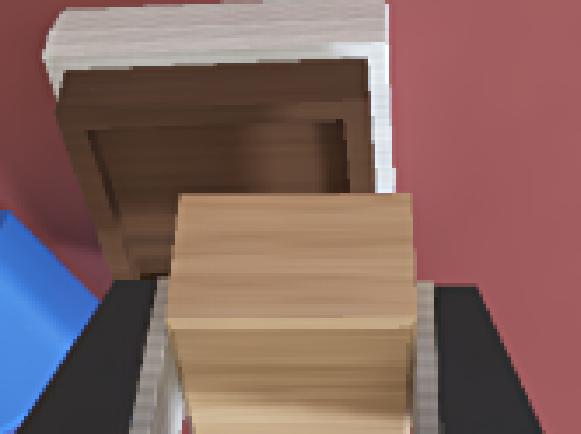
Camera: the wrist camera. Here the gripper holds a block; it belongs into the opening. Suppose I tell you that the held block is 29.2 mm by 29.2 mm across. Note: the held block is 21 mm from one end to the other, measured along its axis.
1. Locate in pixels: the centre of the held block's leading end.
(300, 261)
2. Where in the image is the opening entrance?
(231, 212)
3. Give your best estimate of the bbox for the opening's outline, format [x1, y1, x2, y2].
[85, 119, 358, 291]
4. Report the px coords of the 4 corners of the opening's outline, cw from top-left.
(85, 129), (343, 119), (358, 284), (137, 291)
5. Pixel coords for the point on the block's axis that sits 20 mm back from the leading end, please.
(296, 384)
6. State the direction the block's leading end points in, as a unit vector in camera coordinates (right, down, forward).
[0.00, -0.78, 0.63]
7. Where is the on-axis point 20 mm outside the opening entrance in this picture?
(220, 321)
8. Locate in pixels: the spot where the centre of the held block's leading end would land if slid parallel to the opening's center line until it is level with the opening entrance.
(303, 191)
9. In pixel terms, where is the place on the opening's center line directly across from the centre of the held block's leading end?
(224, 282)
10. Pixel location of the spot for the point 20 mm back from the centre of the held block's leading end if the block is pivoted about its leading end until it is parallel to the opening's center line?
(293, 383)
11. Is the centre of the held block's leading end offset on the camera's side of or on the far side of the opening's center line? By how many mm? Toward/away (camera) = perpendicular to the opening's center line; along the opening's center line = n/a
Camera's side, 5.7 mm
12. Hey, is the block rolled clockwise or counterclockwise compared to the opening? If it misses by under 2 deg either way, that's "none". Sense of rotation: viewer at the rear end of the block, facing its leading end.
Clockwise
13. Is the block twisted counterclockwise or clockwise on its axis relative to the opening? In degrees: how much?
Clockwise, 3 deg
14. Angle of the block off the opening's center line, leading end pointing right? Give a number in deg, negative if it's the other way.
-1
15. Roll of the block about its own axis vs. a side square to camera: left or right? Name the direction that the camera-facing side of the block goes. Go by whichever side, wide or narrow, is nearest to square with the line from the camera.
Left
